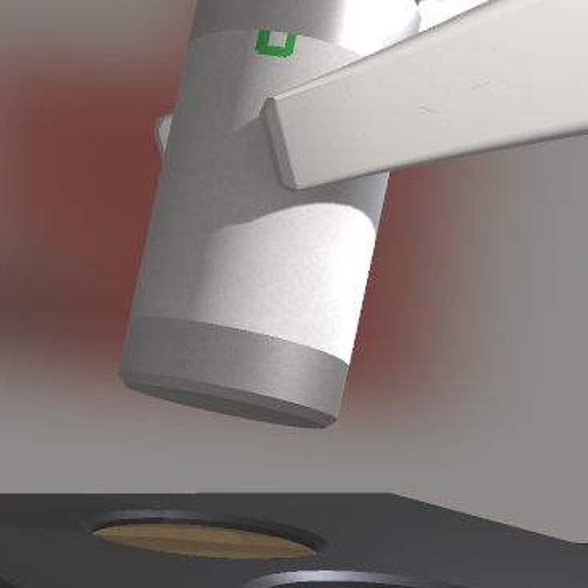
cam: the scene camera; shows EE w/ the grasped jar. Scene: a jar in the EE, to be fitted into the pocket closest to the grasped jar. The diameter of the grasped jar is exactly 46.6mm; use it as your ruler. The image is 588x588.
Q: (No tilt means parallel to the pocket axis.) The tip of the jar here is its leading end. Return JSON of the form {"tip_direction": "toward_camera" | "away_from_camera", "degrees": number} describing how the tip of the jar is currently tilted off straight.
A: {"tip_direction": "toward_camera", "degrees": 9}
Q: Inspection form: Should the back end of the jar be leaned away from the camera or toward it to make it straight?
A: The back end should be leaned 9° toward the camera.
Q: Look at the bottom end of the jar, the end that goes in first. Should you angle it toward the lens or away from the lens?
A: away
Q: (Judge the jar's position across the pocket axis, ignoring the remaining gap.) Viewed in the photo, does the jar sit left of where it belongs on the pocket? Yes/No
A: No
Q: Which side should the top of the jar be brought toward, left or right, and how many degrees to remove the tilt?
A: Left, 7°
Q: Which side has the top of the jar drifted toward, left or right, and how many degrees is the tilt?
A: Right, 7°
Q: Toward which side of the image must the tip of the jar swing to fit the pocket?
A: Right
